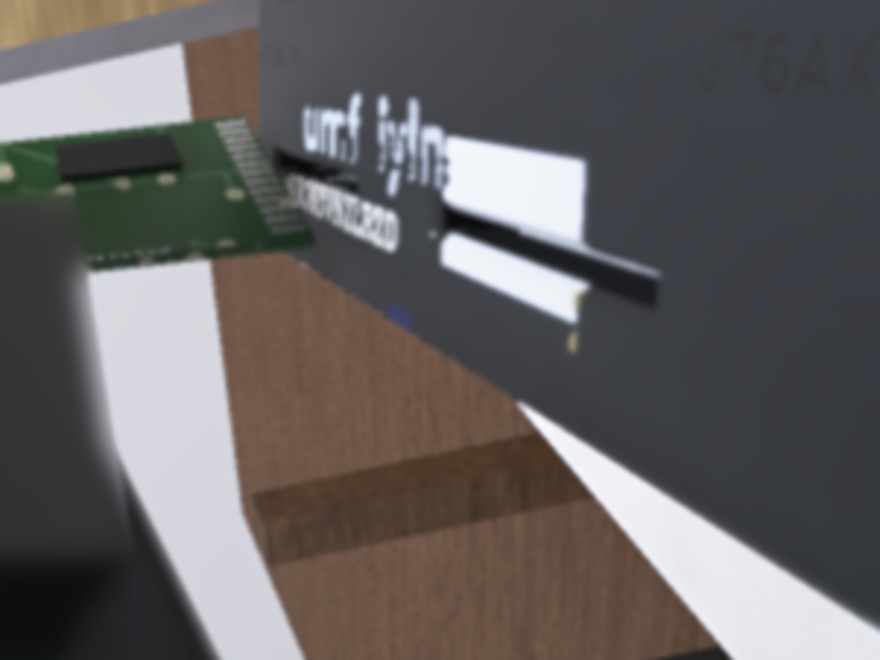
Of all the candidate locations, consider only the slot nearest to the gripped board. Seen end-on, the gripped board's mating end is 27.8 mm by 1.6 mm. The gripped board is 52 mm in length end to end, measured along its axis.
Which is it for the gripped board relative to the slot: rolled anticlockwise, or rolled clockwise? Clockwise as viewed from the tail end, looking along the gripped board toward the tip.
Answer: clockwise
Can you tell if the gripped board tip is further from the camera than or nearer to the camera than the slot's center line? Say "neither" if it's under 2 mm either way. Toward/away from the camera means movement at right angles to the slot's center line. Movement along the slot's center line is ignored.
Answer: further
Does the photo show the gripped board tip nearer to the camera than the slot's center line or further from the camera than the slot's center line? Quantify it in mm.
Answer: further, 5.2 mm
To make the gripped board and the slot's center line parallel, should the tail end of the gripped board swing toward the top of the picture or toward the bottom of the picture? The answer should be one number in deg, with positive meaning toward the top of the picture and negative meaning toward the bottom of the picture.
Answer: 4
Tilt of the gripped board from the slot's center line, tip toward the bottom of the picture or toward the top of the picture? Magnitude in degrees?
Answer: up, 4°
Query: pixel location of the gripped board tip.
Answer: [276, 175]
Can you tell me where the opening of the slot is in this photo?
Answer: [310, 173]
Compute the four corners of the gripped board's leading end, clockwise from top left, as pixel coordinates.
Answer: [244, 114], [315, 235], [314, 248], [244, 126]
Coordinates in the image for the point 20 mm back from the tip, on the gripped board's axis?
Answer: [98, 195]
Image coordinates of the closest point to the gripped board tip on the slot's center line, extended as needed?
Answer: [289, 173]
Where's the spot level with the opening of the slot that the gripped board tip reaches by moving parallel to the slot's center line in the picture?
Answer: [296, 175]
